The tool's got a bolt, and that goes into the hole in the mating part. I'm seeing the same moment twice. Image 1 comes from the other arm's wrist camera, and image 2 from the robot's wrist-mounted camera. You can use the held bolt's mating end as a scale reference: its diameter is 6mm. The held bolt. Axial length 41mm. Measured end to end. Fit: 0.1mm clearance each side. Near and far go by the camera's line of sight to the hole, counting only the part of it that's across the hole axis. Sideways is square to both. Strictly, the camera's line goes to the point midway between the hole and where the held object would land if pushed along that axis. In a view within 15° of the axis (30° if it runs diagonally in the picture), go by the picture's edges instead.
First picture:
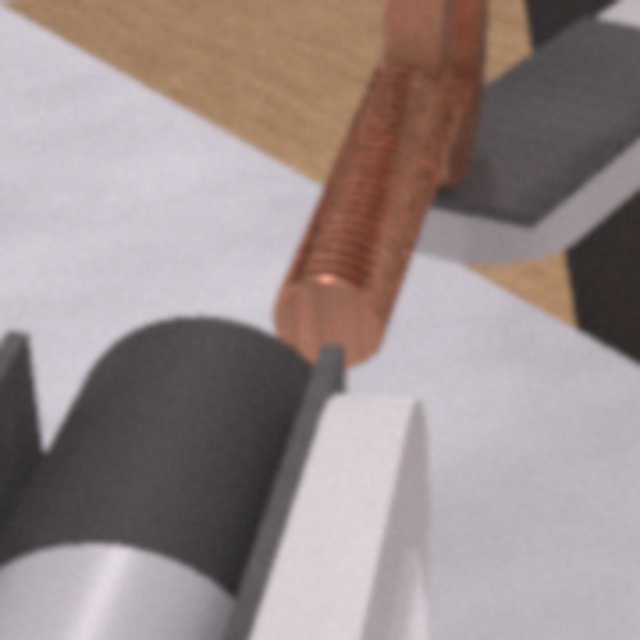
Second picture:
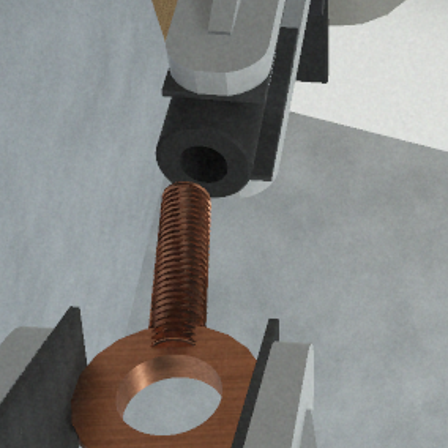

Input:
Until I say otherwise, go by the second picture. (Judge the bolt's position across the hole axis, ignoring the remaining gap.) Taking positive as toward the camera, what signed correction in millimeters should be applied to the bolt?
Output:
-3.5 mm
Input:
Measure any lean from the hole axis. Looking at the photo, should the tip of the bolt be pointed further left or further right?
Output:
It should be pointed further right.
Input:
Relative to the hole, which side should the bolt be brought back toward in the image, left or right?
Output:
Right
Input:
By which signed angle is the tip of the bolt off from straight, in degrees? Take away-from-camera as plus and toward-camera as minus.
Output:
+6°
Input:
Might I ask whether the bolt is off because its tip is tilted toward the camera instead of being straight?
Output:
No
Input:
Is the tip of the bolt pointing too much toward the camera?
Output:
No
